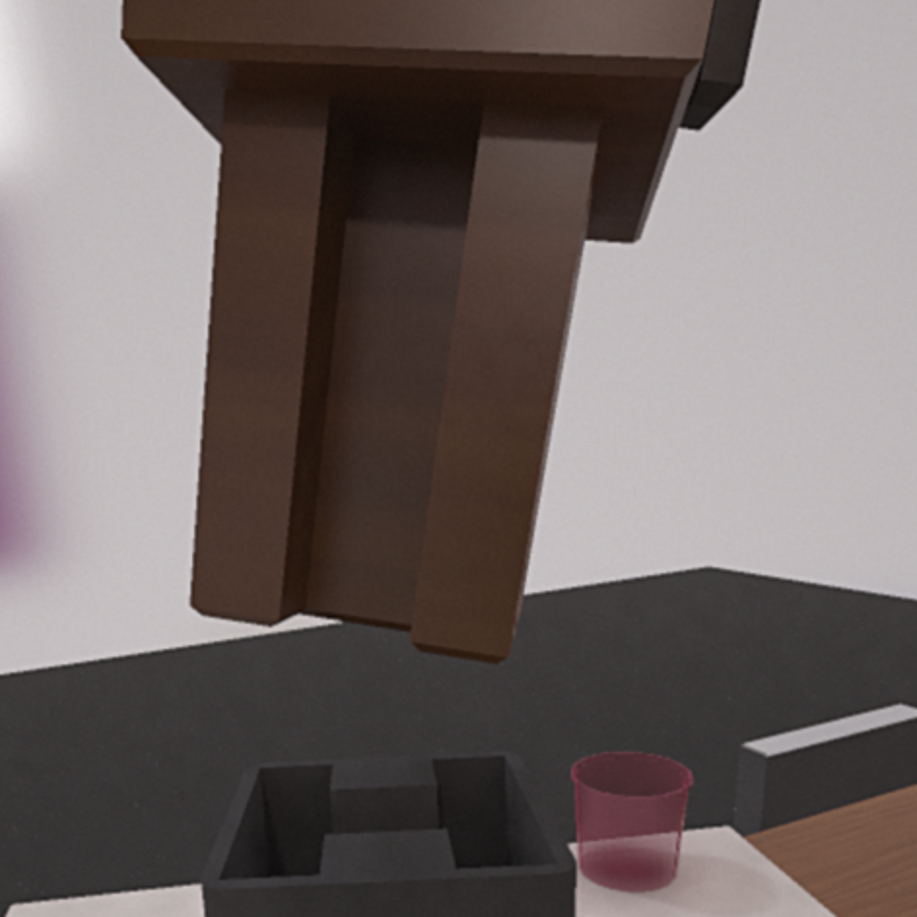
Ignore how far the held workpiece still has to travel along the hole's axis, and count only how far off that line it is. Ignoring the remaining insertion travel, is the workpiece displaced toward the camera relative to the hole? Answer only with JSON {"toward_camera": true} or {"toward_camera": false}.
{"toward_camera": false}
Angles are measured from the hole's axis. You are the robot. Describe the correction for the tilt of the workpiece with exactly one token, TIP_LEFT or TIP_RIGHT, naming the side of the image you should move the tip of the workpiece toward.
TIP_RIGHT
